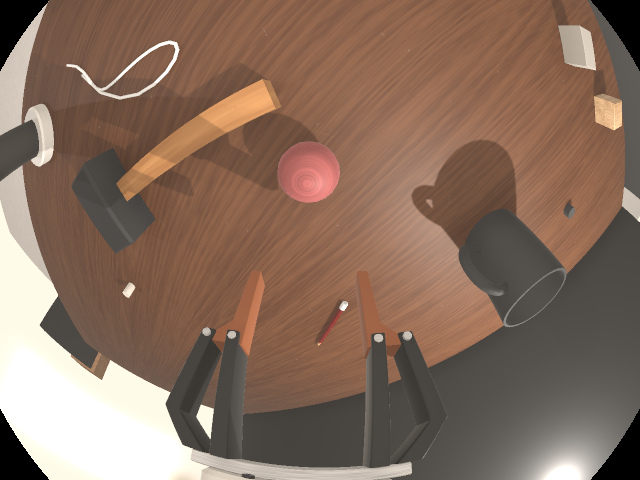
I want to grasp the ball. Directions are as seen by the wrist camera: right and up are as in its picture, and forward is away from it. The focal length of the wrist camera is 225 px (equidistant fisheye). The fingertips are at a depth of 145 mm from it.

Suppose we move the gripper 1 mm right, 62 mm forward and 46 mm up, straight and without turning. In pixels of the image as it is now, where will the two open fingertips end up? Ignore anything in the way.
(280, 218) and (346, 218)

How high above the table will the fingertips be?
-8 mm

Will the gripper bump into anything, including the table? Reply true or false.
true

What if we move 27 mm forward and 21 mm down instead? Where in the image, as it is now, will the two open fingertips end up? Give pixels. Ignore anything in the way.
(272, 298) and (350, 299)

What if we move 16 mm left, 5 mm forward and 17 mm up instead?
(242, 253) and (331, 253)
